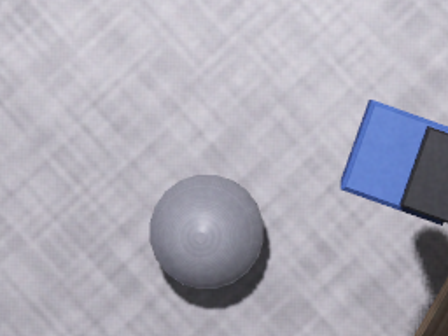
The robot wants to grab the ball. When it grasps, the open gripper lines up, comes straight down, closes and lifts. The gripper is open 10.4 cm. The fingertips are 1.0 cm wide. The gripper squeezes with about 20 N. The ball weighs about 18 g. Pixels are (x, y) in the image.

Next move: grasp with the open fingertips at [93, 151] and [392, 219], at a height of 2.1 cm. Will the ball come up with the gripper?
No.
